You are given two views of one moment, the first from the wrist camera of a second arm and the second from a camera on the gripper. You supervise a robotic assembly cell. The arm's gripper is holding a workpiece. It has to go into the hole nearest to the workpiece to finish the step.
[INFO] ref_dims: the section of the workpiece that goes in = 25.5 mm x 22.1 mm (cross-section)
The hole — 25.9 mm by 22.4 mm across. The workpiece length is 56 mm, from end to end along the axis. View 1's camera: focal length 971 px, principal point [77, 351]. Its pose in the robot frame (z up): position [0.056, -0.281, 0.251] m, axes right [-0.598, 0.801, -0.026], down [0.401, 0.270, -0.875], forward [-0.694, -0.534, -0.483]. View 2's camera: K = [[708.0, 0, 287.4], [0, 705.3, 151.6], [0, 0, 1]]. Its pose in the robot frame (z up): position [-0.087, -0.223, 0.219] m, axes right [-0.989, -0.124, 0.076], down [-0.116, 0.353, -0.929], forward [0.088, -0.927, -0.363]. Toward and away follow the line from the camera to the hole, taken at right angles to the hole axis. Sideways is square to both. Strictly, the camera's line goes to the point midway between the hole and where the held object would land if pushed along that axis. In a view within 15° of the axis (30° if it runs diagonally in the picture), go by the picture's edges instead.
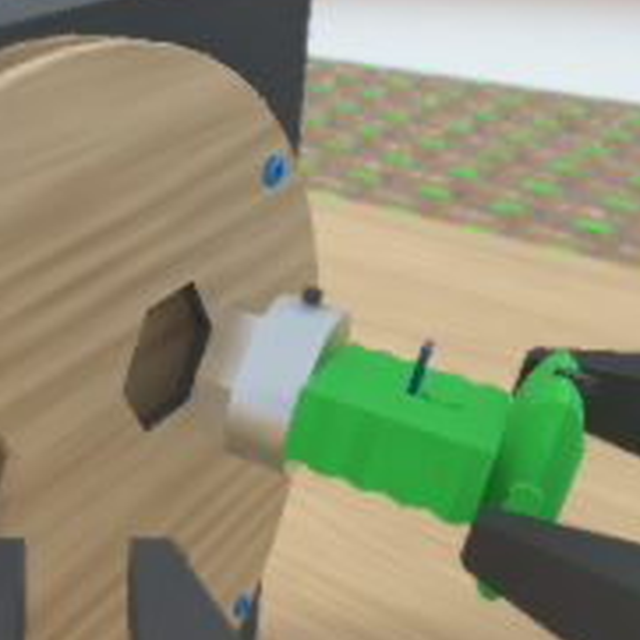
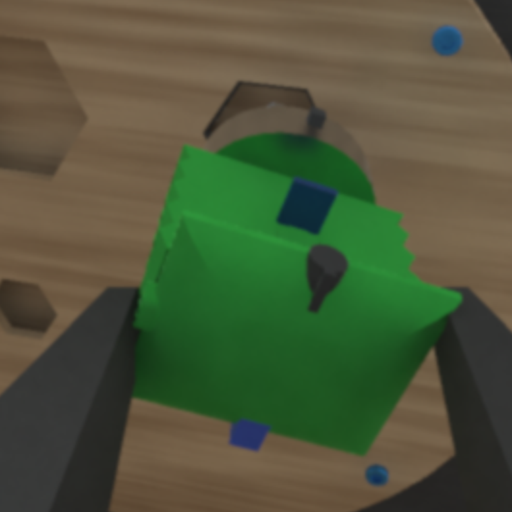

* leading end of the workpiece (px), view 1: [219, 360]
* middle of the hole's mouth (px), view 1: [169, 357]
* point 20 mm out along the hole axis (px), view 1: [272, 393]
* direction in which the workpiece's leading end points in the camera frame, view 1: [-0.87, -0.31, 0.38]
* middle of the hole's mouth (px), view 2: [268, 141]
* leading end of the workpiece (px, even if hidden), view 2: [285, 158]
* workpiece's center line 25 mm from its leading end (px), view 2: [284, 231]
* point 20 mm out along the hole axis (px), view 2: [248, 179]
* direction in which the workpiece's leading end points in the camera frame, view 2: [0.00, -0.47, 0.88]
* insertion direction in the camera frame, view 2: [0.16, -0.35, 0.92]
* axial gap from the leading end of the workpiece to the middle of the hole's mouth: 7 mm
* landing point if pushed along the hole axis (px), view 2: [290, 145]
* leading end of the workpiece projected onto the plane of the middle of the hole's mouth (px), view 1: [184, 348]
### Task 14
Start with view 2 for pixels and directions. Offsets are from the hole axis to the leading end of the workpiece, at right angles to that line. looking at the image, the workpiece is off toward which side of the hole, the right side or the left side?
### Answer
the right side
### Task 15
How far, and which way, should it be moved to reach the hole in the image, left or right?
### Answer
4 mm left
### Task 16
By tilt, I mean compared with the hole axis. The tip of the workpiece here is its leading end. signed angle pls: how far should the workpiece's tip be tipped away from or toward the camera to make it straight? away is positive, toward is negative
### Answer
+3°
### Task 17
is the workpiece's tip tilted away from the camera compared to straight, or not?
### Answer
no
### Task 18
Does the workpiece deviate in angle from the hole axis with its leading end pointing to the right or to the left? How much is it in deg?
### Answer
left, 11°
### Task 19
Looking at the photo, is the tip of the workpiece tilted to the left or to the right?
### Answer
To the left.
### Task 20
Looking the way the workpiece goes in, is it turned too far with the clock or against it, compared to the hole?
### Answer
With it
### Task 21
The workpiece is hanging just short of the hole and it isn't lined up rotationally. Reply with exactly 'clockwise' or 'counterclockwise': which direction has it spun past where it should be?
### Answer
clockwise
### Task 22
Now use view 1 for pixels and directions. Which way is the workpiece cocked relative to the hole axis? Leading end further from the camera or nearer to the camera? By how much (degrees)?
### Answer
nearer, 12°
